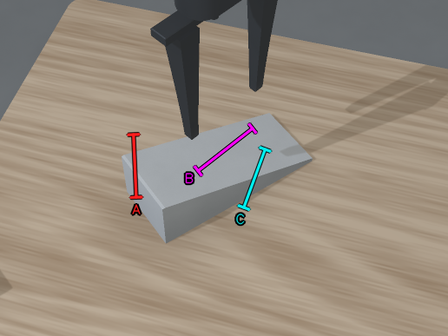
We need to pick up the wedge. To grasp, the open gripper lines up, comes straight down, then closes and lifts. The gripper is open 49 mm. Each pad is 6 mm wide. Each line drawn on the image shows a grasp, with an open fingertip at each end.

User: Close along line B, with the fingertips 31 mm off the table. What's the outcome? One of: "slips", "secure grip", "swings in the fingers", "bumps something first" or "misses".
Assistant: misses
